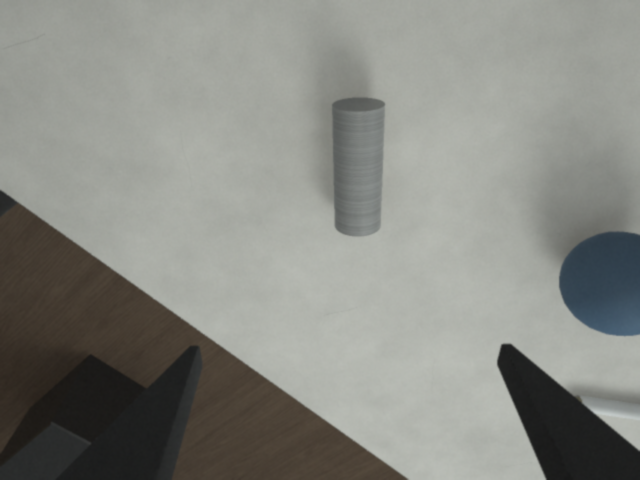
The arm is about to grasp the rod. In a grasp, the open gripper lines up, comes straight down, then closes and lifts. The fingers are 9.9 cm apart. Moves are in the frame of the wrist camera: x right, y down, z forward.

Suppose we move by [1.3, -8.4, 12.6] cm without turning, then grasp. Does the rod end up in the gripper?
Yes.

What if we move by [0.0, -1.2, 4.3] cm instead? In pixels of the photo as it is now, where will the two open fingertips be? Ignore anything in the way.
[226, 302] and [460, 301]

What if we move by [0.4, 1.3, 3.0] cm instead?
[231, 368] and [480, 366]
